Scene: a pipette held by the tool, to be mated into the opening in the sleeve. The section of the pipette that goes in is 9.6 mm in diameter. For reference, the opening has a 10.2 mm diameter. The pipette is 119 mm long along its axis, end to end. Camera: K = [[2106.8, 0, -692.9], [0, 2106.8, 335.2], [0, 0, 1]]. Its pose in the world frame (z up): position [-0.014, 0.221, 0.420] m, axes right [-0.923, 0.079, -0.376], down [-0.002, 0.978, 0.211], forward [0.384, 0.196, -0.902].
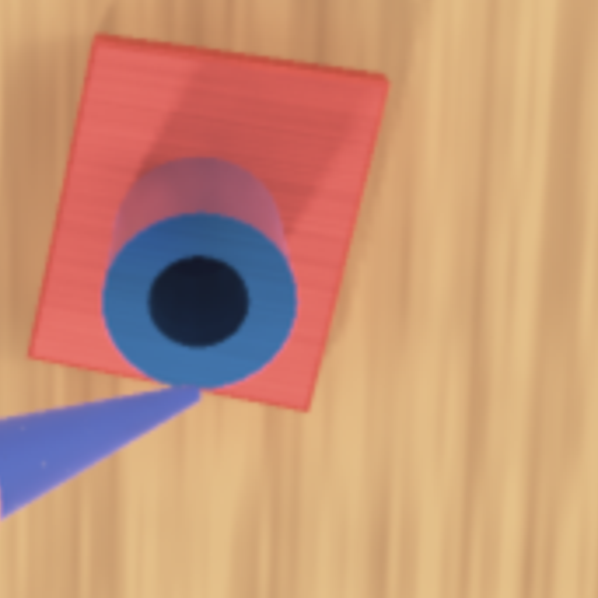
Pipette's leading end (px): [191, 394]
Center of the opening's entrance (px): [198, 301]
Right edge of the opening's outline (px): [249, 305]
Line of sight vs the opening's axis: 11°
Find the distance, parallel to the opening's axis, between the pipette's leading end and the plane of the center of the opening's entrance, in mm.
Can't tell exactly when looking along the axis: roughly 22 to 48 mm. A look from the side would settle it.
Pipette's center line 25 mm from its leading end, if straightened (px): [191, 466]
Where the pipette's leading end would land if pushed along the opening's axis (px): [190, 311]
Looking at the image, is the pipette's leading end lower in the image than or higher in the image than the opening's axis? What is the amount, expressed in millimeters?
Lower, 1.1 mm
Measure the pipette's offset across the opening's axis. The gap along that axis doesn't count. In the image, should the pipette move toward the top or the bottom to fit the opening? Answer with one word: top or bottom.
top
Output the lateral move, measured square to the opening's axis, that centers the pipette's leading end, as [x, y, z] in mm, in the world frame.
[-0.8, -1.0, 0.0]
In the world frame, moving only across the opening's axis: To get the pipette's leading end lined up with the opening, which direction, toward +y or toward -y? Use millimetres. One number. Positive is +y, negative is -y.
-1.0
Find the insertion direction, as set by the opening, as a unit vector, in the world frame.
[0.00, 0.00, -1.00]
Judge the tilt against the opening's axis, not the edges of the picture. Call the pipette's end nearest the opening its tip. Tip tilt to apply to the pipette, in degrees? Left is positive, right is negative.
+27°
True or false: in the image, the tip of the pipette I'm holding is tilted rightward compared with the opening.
True
